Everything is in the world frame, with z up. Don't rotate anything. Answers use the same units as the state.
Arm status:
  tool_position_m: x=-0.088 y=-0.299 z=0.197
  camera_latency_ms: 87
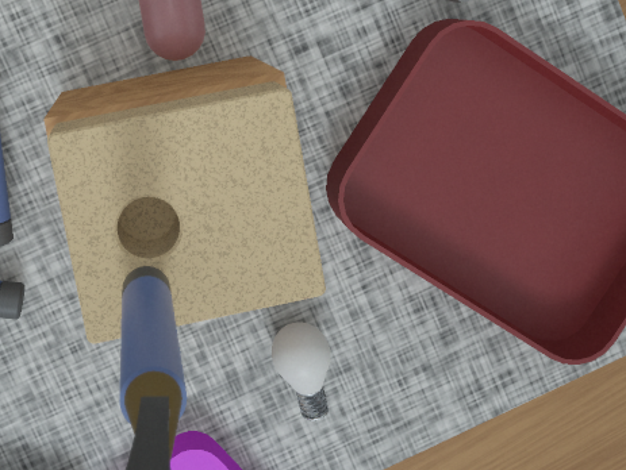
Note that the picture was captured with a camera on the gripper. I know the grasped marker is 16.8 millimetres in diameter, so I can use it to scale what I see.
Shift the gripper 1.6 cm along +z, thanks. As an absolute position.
x=-0.088 y=-0.299 z=0.213
